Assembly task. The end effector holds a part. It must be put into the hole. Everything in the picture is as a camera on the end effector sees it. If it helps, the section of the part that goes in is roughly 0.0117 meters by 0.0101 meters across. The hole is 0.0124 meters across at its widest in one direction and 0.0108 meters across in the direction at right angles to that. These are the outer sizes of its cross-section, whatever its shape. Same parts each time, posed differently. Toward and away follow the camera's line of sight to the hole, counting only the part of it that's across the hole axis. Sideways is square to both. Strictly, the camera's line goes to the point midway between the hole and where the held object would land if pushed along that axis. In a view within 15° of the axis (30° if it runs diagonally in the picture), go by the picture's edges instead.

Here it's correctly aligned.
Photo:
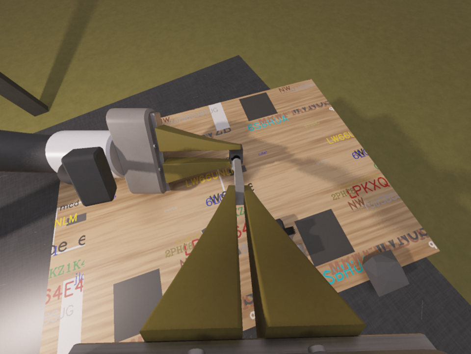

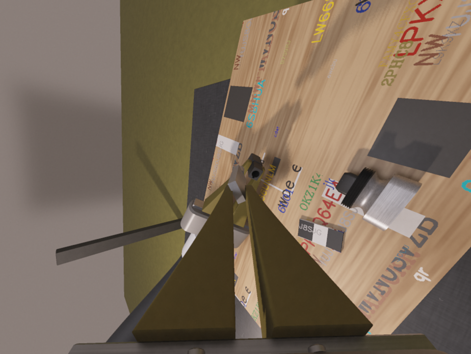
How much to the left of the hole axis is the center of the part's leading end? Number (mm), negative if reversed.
+19.8

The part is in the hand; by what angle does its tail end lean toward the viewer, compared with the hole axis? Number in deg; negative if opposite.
+13.5

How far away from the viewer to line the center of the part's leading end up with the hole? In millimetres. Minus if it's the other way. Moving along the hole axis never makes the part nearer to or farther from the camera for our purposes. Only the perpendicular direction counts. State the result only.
+13.1
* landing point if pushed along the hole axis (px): [240, 167]
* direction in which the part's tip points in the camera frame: [0.07, -0.29, 0.95]

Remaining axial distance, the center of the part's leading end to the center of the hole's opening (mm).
Unclear at this size: about 0 to 21 mm. A closer look would settle it.

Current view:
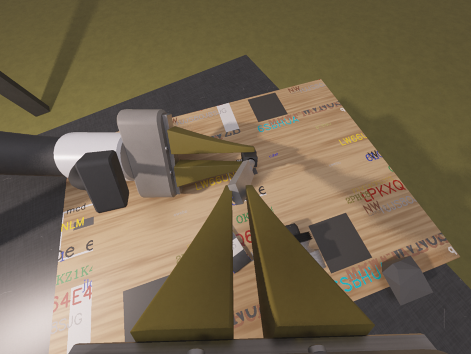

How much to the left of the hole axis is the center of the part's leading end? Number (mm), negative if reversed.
-0.1

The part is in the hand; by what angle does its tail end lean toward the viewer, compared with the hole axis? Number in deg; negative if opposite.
+5.7
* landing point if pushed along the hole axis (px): [250, 161]
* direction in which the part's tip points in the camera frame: [0.25, -0.42, 0.87]

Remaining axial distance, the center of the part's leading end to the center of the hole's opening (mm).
Unclear at this size: about 0 to 18 mm. A closer look would settle it.

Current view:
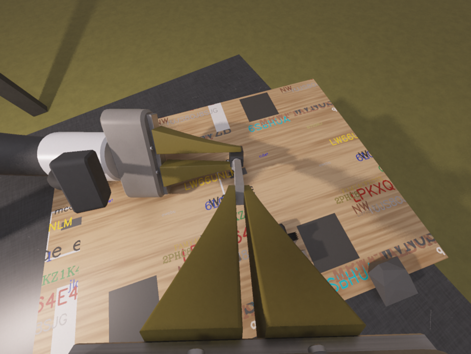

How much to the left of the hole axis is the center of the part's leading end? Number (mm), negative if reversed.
0.0

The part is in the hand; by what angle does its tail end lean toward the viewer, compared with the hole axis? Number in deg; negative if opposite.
0.0

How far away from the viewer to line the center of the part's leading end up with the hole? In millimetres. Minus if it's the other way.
+0.3
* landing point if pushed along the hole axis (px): [236, 161]
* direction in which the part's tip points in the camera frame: [-0.02, -0.44, 0.90]

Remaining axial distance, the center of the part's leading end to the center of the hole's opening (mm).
Unclear at this size: about 0 to 15 mm. A closer look would settle it.

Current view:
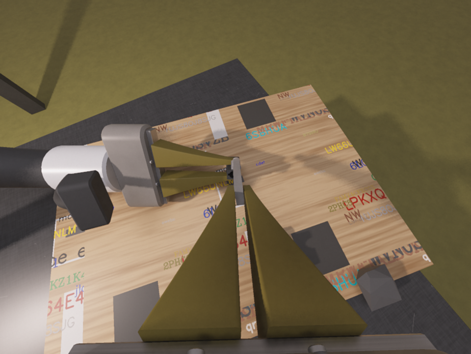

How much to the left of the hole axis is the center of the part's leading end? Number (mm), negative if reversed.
-4.8

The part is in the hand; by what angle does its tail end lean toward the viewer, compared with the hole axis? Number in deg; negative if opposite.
+0.5

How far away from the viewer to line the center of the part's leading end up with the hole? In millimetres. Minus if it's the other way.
+20.4
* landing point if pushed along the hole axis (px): [236, 160]
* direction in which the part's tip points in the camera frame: [-0.03, -0.46, 0.89]

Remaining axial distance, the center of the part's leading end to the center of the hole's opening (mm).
Unclear at this size: about 0 to 15 mm. A closer look would settle it.

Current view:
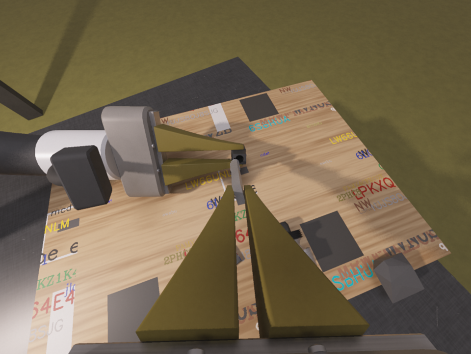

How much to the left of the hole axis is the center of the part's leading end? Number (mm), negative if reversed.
+6.3

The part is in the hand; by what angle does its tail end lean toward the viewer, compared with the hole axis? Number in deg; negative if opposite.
-0.4

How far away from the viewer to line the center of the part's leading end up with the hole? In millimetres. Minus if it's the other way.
-3.6
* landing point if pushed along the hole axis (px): [235, 162]
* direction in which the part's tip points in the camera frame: [-0.04, -0.43, 0.90]

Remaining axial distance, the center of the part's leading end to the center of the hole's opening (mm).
Unclear at this size: about 0 to 15 mm. A closer look would settle it.

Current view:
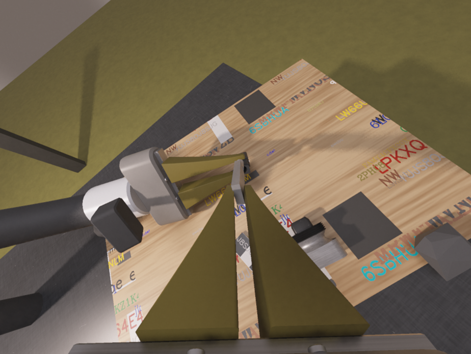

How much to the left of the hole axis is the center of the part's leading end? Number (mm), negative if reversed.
+3.1

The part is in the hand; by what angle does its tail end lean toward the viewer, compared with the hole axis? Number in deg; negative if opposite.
+1.4

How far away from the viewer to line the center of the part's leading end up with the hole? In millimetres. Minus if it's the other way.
+11.5
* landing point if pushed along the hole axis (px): [239, 162]
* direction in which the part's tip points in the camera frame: [0.04, -0.42, 0.90]

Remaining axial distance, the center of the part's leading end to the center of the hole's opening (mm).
Unclear at this size: about 0 to 17 mm. A closer look would settle it.

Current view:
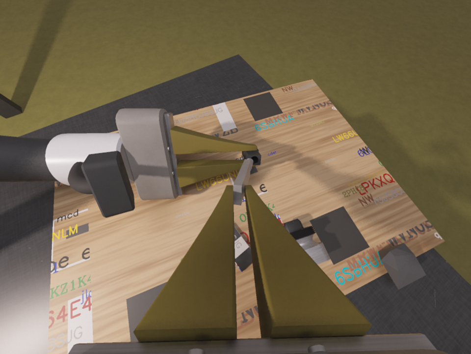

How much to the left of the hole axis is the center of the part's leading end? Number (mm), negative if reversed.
+6.6
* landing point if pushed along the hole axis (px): [248, 160]
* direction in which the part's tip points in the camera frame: [0.21, -0.44, 0.87]

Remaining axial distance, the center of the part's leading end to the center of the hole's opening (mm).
Unclear at this size: about 0 to 20 mm. A closer look would settle it.
